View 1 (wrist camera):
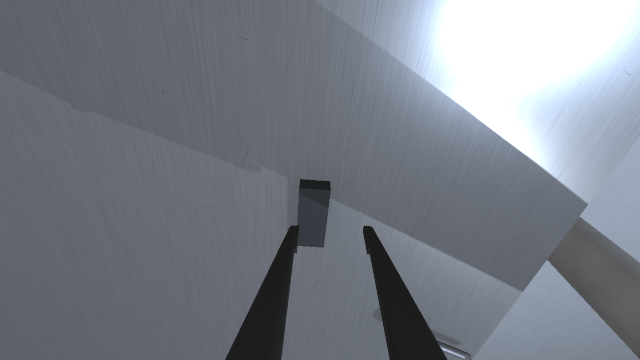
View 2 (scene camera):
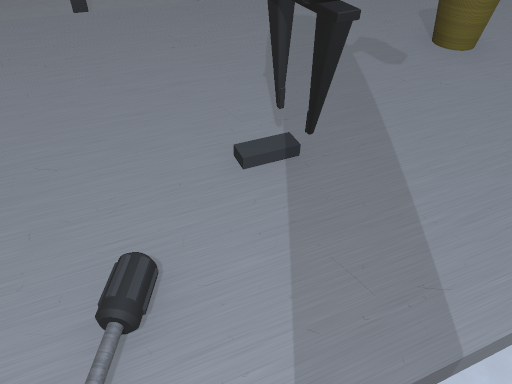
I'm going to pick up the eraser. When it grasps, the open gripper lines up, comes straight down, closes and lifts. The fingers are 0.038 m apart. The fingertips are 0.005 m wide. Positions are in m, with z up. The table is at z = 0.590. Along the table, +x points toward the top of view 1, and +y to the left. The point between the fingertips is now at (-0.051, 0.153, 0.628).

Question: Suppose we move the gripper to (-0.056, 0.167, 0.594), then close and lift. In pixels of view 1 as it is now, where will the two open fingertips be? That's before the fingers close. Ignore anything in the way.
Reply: (284, 201) and (337, 201)

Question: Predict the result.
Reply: It's held firmly, and lifts cleanly.
